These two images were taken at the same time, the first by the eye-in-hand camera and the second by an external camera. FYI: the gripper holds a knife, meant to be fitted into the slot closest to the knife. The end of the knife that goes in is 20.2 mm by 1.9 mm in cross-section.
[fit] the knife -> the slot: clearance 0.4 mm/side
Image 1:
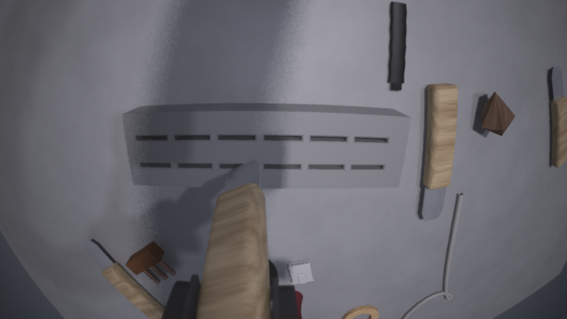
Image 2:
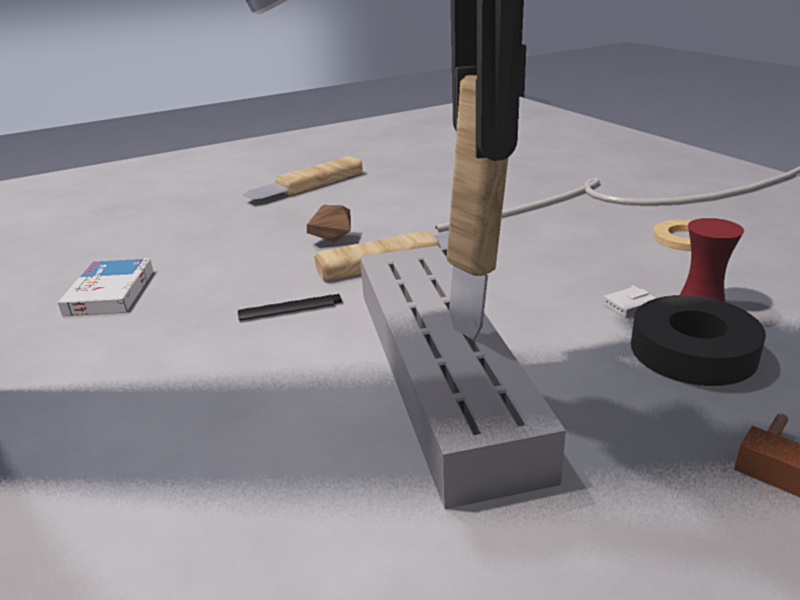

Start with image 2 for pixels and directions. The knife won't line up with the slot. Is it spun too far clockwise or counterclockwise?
It's spun 25° too far counterclockwise.

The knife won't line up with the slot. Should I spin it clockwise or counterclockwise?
Spin it 25° clockwise.

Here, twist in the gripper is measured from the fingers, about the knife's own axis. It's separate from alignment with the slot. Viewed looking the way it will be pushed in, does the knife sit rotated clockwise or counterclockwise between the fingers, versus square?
counterclockwise

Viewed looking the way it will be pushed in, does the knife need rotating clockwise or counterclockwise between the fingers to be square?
clockwise

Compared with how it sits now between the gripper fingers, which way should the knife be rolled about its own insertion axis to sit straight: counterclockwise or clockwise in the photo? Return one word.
clockwise

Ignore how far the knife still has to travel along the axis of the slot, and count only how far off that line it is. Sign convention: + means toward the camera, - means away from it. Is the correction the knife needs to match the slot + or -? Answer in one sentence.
The correction is +.

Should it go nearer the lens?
Yes

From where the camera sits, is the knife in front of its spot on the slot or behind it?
behind

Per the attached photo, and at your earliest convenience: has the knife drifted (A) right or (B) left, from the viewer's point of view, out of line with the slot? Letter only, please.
B

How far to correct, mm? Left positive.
-2.7 mm

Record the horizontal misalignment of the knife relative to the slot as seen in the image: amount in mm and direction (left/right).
2.7 mm left

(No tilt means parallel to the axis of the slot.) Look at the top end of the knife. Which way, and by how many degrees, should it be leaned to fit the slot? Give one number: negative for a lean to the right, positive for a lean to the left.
+5°

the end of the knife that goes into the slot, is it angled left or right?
left

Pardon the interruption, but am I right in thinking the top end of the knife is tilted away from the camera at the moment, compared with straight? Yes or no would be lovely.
Yes

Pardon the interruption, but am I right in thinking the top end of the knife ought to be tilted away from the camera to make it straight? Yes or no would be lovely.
No
